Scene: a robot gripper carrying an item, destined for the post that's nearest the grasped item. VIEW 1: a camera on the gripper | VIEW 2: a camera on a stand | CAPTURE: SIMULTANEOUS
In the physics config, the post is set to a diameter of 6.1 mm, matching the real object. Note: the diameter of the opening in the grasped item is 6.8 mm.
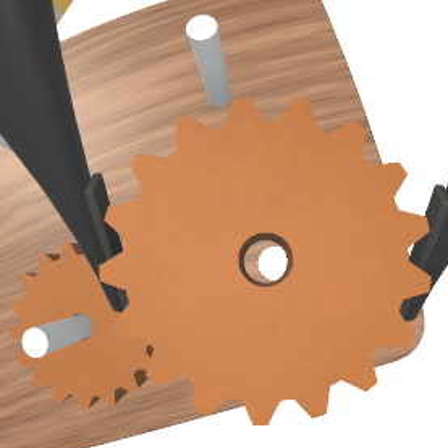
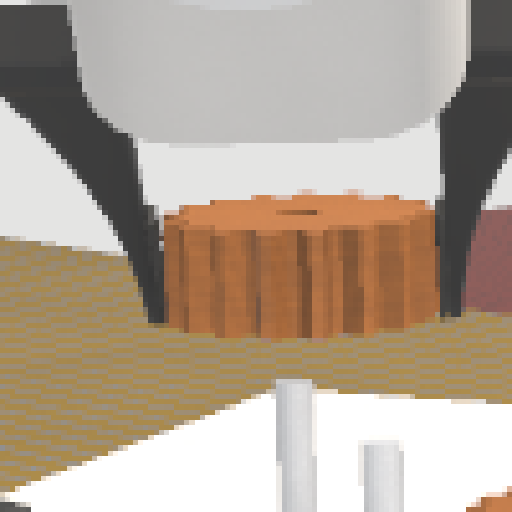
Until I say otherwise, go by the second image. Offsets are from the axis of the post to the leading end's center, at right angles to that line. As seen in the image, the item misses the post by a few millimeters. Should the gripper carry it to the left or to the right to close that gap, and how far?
To the left, 1.8 mm
